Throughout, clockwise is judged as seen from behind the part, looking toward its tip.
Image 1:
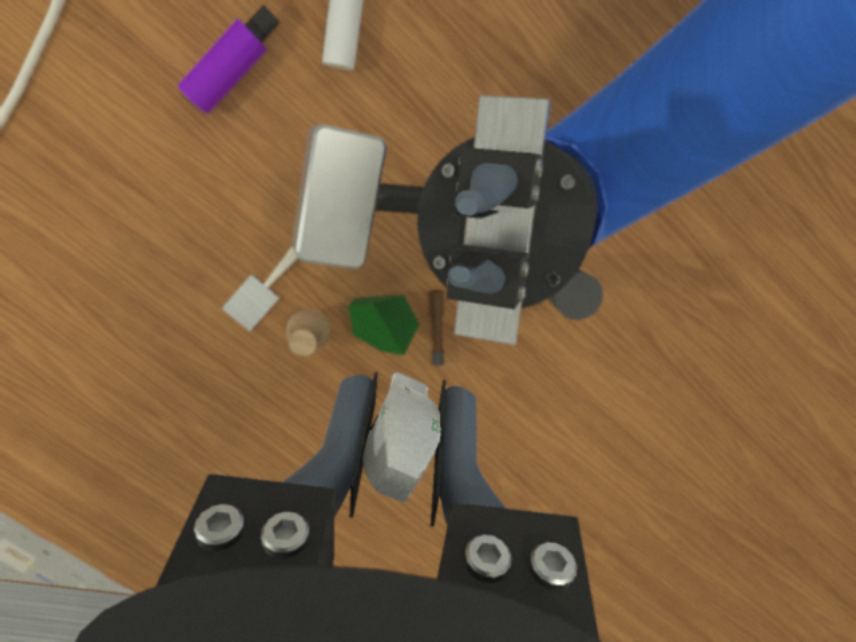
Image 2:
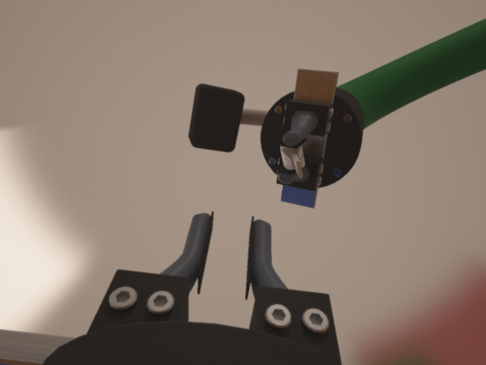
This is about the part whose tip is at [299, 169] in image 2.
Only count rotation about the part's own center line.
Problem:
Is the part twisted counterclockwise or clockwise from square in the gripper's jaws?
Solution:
clockwise
